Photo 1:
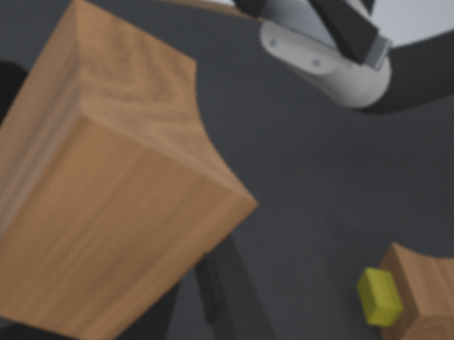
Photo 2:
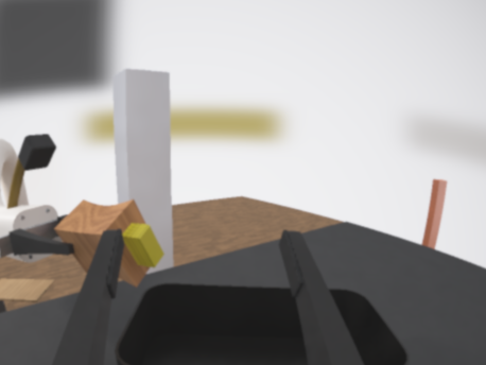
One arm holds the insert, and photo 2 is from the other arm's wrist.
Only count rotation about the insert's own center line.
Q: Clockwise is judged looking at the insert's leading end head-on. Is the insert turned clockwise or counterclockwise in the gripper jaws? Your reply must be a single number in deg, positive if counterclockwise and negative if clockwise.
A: +27
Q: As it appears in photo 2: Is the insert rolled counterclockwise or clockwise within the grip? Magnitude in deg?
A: 27° counterclockwise
